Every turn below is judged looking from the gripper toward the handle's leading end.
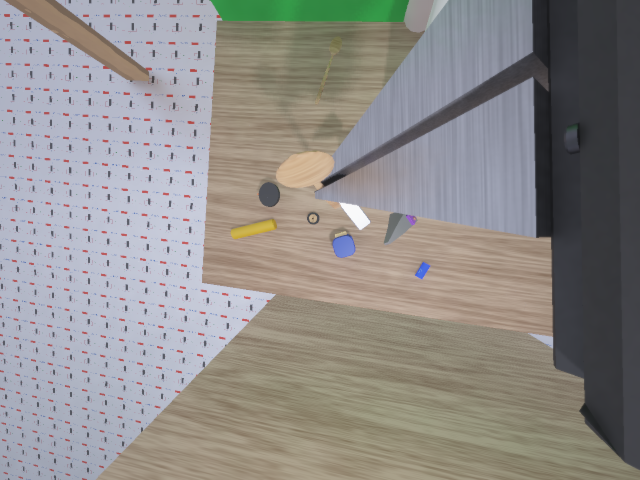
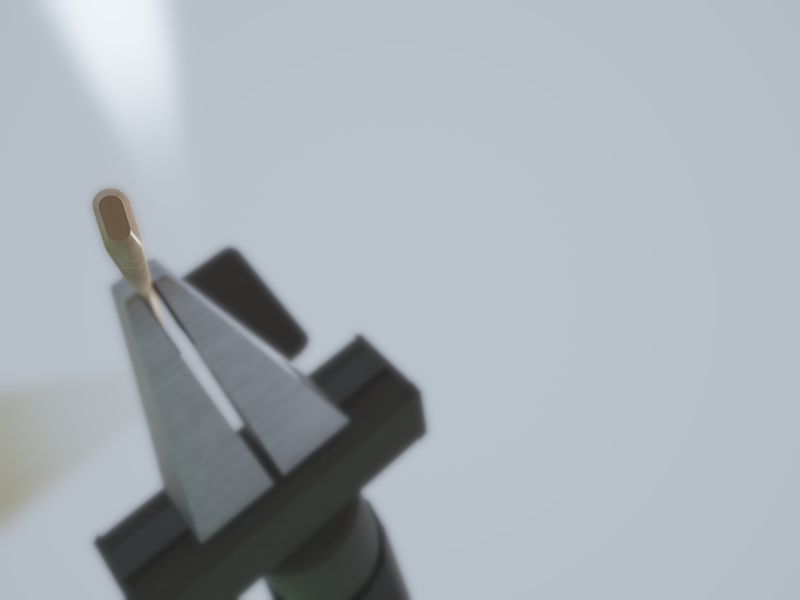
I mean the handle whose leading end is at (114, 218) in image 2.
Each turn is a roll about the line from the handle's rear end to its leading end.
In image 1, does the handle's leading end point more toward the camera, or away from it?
away
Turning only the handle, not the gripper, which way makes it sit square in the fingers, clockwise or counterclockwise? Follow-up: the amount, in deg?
19 deg clockwise
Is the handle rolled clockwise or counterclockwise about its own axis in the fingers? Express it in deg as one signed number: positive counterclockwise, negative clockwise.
19
